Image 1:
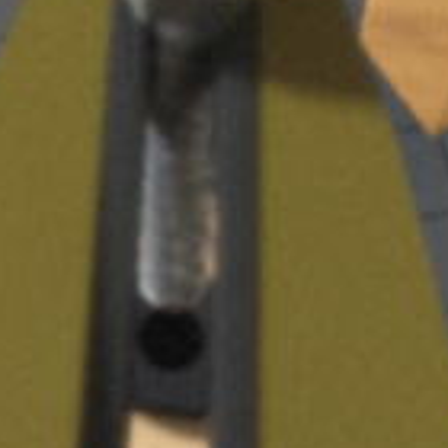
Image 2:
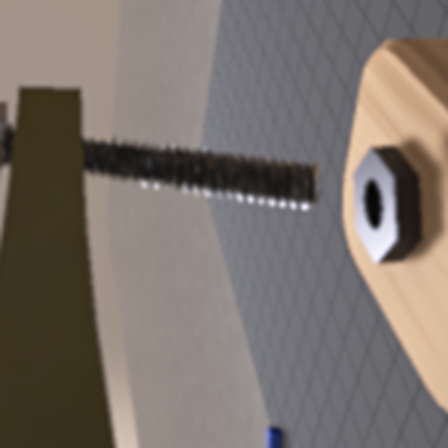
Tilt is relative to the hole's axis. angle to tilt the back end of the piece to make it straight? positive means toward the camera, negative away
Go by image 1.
+11°
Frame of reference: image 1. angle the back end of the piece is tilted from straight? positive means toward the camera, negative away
-11°
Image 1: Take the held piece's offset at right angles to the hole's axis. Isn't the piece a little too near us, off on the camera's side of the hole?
No
